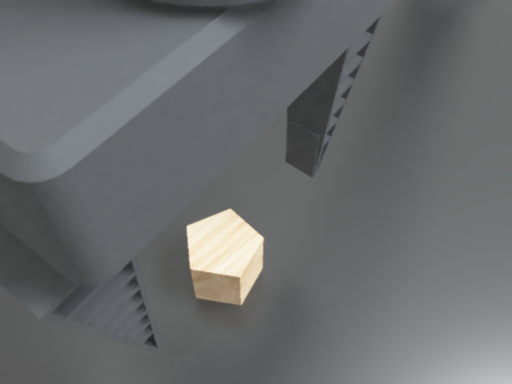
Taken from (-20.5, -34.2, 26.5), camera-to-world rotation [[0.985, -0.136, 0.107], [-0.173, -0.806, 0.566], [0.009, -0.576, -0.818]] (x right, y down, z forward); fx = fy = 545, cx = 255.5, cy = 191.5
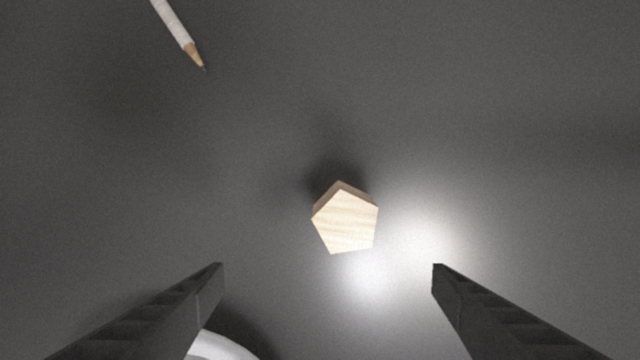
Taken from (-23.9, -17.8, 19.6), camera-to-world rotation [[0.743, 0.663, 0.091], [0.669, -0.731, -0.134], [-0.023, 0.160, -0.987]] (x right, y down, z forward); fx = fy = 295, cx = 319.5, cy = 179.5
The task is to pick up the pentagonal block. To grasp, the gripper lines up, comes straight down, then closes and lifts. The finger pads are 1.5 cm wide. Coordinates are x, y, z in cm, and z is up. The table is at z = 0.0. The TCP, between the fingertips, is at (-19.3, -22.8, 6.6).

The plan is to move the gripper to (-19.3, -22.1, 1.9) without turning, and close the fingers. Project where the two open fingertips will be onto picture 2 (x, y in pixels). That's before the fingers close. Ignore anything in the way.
(258, 234) and (414, 234)

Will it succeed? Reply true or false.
true

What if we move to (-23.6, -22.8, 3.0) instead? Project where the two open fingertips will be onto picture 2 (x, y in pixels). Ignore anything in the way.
(189, 201) and (357, 201)

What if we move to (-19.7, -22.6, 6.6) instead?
(219, 269) and (427, 270)
